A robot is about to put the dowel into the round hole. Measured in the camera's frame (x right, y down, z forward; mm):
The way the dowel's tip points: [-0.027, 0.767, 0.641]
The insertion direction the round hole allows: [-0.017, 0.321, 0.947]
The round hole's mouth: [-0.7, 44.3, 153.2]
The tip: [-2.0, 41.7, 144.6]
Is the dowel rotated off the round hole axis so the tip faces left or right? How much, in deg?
Left, 1°
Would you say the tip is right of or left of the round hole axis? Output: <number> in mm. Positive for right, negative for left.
-1.4
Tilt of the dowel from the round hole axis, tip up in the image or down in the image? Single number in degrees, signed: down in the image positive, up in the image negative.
31
